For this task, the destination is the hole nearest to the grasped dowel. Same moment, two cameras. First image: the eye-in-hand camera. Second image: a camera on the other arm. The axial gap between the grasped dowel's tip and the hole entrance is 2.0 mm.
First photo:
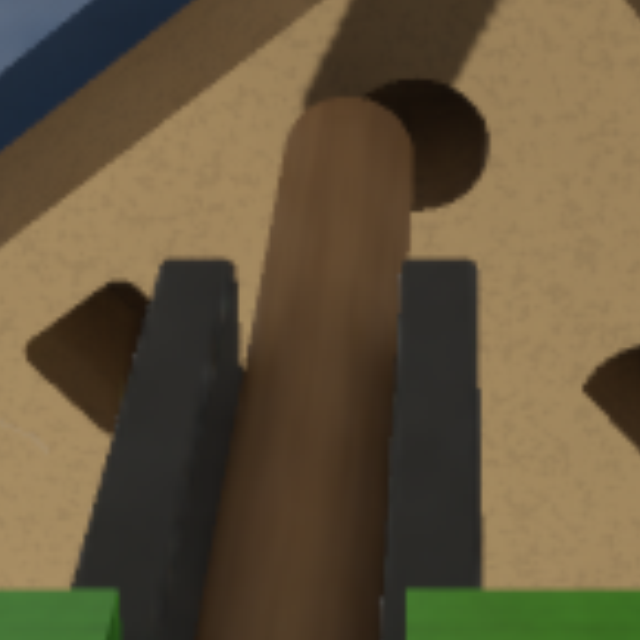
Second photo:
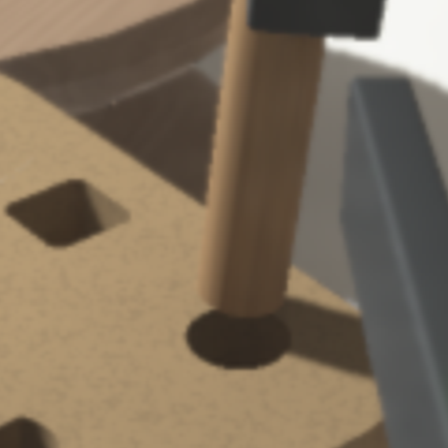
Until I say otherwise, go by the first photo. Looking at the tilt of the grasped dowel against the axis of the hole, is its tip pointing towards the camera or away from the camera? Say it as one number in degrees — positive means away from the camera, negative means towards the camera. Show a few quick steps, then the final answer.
Tip at (348, 157)
30 mm back along its center line: (321, 398)
If it were straight, that would be at (326, 446)
The difference has a component of 46.1 px towards the camera
At about 17.04 px/mm, that's 46.1 / 17.04 = 2.7 mm
Its tail end leans asin(2.7 / 30) = 5° that way, so its tip points away from the camera
Answer: +5
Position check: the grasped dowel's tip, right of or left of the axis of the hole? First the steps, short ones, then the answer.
Tip at (348, 157), hole at (415, 145)
Gap along the axis ≈ 2.0 mm
Pushed straight in, it lands at (350, 141)
Its miss has a component of 65.7 px left
Scale that way ≈ 16.48 px/mm
Offset = 65.7 / 16.48 = 4.0 mm
Answer: Left
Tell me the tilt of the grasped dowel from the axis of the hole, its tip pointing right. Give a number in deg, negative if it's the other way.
+1
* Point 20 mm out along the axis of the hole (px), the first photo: (411, 320)
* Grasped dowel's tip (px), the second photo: (241, 290)
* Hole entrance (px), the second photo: (238, 337)
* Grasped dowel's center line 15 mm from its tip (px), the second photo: (262, 141)
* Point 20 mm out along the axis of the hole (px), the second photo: (245, 134)
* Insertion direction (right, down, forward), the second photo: [0.01, 0.85, 0.52]
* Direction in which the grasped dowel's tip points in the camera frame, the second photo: [-0.08, 0.85, 0.52]
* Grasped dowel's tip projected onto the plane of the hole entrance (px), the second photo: (240, 309)
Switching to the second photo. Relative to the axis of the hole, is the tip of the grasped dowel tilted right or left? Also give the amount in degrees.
5° left
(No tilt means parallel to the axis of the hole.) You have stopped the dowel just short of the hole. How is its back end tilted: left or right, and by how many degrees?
Right, 5°
